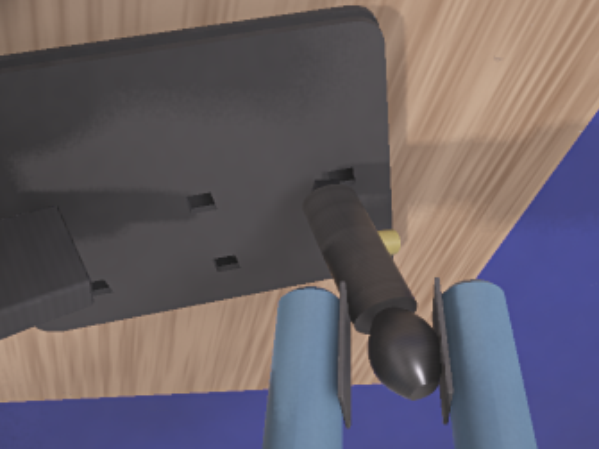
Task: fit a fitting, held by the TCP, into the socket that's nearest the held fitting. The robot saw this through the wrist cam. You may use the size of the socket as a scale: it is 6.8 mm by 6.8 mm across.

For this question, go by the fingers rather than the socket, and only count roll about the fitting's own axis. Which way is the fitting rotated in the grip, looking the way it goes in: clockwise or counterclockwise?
clockwise
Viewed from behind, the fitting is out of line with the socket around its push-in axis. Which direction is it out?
Clockwise
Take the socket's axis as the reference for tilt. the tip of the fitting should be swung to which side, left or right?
right
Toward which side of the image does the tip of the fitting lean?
Left
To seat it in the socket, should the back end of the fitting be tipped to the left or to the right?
left
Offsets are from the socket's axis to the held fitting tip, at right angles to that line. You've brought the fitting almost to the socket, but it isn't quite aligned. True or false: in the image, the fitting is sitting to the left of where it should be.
True
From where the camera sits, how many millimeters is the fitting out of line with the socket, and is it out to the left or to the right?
5.3 mm, to the left
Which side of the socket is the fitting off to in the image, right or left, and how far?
Left, 5.3 mm
